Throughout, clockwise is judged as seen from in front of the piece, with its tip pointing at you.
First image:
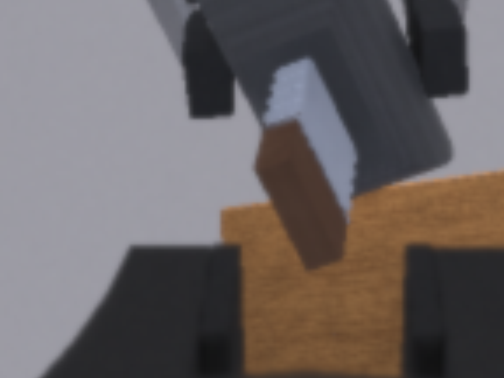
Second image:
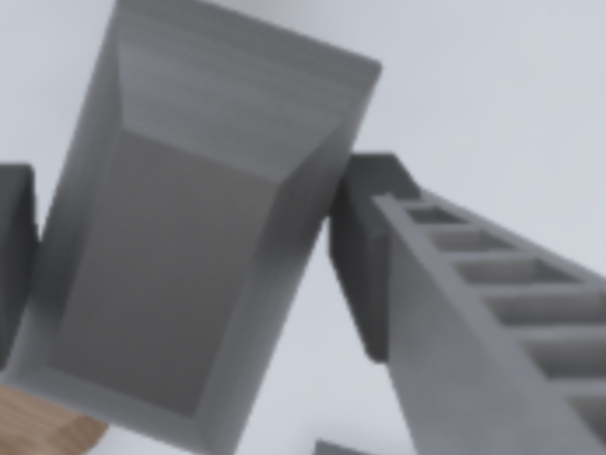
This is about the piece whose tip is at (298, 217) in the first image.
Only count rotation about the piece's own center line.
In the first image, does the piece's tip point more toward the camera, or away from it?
toward
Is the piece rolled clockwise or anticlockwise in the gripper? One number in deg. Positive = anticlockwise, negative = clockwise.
20
